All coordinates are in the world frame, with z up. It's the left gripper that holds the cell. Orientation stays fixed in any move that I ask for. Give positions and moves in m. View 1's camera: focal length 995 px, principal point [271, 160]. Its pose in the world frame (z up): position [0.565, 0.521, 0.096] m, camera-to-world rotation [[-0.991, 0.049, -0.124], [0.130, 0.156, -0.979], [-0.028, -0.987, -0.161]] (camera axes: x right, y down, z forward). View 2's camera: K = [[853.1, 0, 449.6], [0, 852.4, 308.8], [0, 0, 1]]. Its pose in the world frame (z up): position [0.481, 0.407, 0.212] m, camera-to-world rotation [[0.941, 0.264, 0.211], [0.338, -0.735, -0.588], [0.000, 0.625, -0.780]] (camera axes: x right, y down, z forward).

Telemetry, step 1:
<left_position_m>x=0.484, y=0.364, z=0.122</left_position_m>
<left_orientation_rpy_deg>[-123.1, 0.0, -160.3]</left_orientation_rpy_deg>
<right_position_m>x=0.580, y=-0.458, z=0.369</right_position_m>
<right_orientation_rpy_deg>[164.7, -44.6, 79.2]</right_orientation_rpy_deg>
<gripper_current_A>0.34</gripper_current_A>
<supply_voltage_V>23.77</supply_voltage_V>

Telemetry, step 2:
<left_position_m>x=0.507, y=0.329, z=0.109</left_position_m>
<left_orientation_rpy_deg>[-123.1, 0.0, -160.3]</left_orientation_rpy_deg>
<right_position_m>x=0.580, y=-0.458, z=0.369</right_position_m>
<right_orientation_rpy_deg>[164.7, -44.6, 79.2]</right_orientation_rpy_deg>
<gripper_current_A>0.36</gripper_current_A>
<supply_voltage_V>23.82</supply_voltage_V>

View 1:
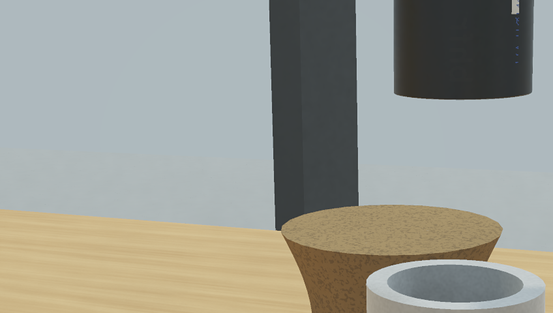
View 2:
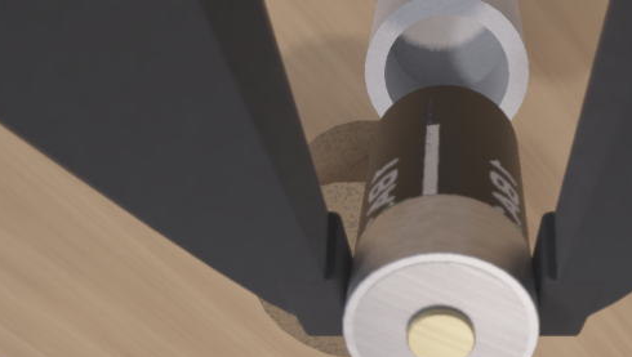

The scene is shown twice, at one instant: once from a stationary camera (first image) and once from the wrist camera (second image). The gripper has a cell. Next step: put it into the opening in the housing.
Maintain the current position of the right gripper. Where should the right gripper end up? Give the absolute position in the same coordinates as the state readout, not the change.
x=0.580, y=-0.458, z=0.369
